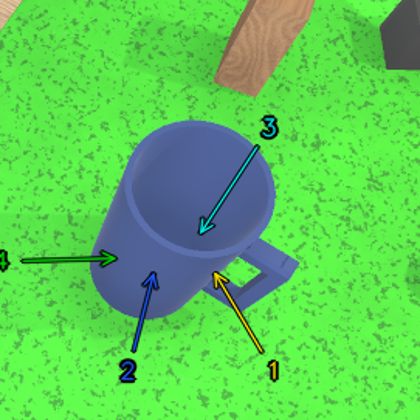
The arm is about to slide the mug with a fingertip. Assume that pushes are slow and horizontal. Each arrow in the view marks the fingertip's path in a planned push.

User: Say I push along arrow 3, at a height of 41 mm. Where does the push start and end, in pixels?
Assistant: From [257, 146] to [201, 232]

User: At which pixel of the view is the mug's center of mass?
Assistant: [172, 244]

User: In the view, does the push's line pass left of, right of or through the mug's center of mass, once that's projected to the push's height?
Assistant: Right of it

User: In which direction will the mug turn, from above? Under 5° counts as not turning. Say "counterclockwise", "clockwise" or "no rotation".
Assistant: clockwise
